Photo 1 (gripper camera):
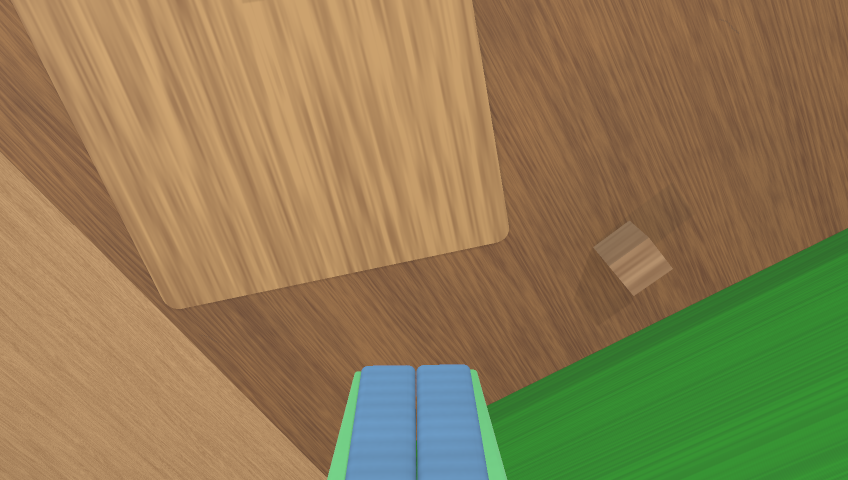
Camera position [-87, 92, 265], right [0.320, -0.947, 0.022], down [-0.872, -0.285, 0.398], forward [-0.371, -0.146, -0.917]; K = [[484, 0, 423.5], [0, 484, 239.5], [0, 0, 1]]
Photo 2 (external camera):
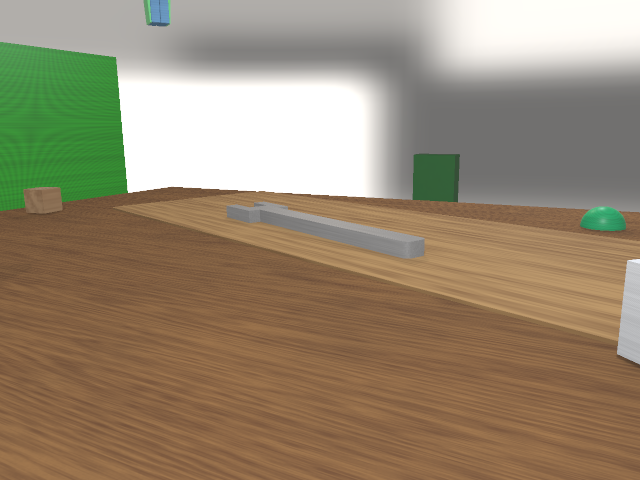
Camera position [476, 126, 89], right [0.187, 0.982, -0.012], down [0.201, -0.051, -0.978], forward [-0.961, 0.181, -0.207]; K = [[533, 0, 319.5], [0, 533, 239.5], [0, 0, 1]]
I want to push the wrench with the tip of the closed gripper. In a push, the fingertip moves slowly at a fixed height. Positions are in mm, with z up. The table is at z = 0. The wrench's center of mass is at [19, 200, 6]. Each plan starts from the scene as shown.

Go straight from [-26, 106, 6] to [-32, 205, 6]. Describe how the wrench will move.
It slides, and turns clockwise by about 20° (seen from above).

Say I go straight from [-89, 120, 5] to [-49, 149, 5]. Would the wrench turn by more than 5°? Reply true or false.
false

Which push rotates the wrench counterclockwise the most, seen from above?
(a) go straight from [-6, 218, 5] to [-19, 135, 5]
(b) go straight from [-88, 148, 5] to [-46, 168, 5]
(a)

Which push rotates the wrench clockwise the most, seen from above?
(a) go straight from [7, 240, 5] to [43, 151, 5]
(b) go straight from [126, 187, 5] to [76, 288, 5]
(a)
